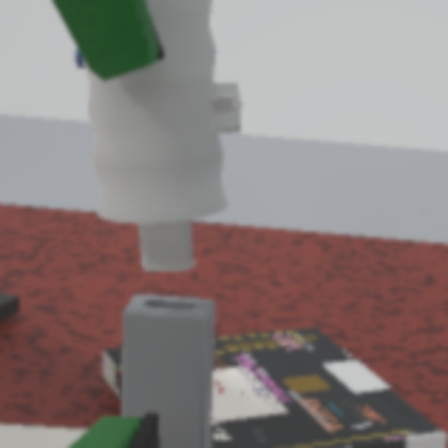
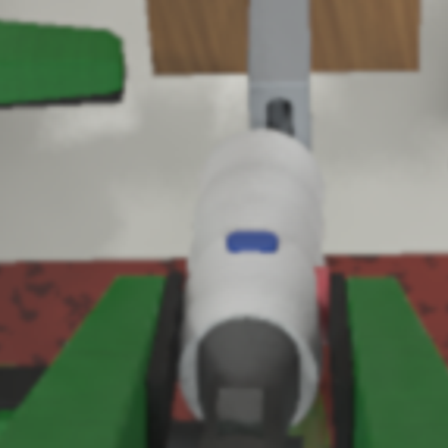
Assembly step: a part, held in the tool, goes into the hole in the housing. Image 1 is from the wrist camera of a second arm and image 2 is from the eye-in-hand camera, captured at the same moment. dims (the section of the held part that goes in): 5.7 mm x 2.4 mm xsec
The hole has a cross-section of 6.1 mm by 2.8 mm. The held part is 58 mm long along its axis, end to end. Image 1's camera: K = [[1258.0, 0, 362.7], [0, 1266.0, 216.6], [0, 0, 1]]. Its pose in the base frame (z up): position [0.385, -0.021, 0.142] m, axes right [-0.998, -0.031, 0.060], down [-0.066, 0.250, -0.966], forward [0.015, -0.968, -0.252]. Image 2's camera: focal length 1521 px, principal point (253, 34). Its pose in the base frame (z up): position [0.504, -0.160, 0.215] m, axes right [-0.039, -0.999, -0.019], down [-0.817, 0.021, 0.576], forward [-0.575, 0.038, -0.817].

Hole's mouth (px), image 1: (170, 304)
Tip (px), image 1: (168, 267)
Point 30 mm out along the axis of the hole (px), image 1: (176, 38)
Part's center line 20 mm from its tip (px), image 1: (152, 89)
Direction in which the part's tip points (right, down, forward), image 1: [0.04, 0.96, 0.27]
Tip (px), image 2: (264, 152)
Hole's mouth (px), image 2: (279, 121)
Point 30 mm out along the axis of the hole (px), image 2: (277, 343)
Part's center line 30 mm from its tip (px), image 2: (249, 360)
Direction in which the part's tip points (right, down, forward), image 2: [0.05, -0.49, 0.87]
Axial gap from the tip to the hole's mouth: 4.8 mm
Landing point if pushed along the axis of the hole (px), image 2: (264, 121)
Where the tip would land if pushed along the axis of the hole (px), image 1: (167, 308)
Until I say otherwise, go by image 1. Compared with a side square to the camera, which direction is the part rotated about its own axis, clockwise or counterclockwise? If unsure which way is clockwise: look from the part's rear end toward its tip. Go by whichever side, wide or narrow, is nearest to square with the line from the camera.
Clockwise
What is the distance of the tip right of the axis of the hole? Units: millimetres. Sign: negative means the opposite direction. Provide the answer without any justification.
-0.3
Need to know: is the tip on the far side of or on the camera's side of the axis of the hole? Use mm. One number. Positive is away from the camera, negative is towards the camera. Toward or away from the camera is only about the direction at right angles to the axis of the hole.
-1.5
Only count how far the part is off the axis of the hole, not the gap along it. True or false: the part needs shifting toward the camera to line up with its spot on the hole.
False
